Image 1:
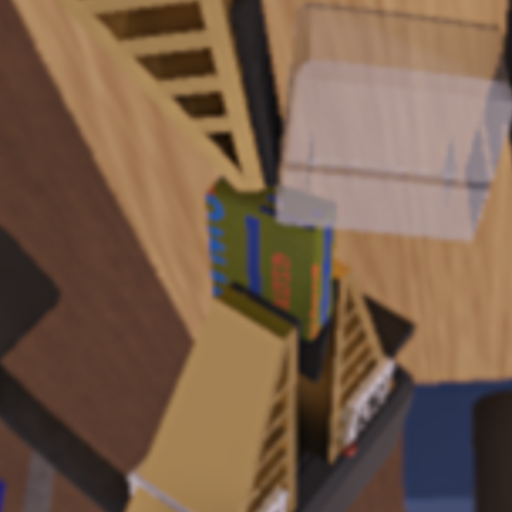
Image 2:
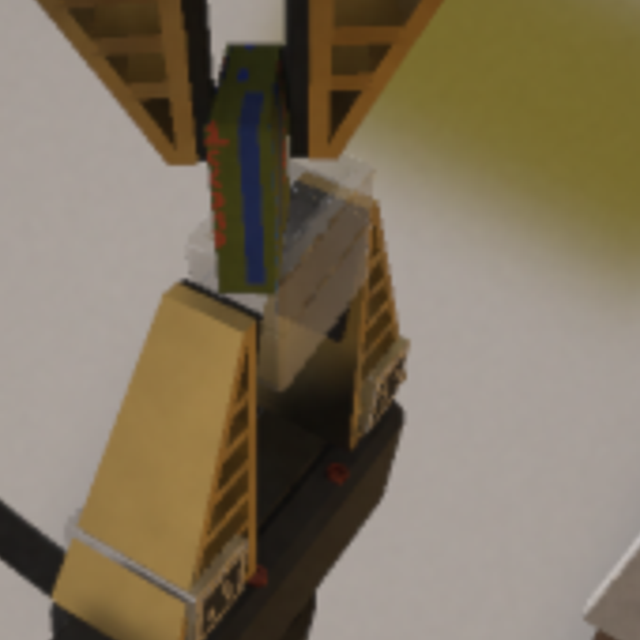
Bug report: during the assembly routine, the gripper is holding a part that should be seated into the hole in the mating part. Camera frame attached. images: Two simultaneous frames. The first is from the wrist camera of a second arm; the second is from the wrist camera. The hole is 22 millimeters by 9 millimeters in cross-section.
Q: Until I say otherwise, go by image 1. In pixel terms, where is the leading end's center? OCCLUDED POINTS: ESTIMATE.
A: [270, 194]
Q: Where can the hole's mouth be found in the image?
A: [374, 193]
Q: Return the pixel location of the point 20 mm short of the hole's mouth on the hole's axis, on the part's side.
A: [356, 274]
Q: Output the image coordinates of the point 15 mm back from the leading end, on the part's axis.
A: [271, 258]
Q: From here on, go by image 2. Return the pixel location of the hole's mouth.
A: [282, 202]
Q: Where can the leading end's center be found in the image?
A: [256, 247]
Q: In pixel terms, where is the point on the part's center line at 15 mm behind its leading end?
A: [251, 164]
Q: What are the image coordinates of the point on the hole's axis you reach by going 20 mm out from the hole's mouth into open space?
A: [281, 107]
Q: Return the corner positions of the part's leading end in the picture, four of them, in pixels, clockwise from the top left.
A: [240, 203], [285, 205], [273, 295], [224, 293]
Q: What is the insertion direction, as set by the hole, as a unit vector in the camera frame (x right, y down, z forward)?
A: [0.05, 0.55, 0.83]
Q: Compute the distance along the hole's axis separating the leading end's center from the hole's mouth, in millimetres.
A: 7.5
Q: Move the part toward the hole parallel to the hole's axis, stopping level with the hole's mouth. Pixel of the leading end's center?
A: [257, 280]
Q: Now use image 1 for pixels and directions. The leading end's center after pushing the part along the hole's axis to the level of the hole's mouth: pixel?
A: [274, 162]
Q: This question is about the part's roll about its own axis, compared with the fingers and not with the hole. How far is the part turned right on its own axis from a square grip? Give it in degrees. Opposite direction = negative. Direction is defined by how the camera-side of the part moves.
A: 7
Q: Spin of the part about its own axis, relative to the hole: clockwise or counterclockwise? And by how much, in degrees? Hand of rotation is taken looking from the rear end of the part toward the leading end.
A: 26 degrees counterclockwise
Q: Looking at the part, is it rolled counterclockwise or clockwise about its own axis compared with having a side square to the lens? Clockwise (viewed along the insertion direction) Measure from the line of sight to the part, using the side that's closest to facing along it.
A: Counterclockwise
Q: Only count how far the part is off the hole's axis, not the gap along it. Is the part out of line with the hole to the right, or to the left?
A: left
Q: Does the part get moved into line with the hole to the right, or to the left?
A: right
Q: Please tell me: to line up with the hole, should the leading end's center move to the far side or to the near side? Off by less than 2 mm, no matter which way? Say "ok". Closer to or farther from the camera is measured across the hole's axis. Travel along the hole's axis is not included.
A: Near side
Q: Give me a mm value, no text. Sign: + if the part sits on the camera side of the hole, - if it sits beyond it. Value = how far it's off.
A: -3.8
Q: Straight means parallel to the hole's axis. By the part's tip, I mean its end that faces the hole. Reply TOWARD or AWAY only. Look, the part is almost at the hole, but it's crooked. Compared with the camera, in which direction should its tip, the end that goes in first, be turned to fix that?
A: TOWARD
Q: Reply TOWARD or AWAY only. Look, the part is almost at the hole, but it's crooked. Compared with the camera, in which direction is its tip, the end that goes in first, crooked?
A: AWAY
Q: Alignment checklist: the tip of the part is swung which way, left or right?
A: left
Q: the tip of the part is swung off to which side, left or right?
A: left
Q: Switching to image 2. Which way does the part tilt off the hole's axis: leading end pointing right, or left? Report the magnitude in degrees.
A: 1 degree right
